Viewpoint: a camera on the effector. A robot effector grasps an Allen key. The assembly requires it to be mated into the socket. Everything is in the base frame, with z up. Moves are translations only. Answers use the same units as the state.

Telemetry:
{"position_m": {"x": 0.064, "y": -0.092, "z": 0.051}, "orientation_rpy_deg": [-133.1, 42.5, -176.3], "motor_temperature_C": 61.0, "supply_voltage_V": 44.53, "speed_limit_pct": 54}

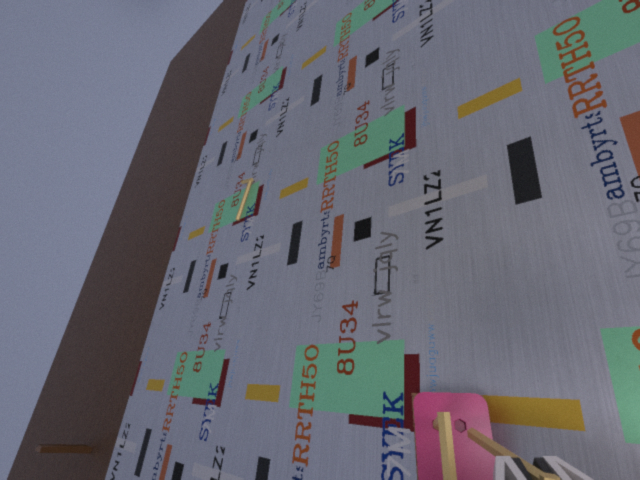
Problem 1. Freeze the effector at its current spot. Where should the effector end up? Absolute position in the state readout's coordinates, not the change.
{"x": 0.064, "y": -0.092, "z": 0.051}
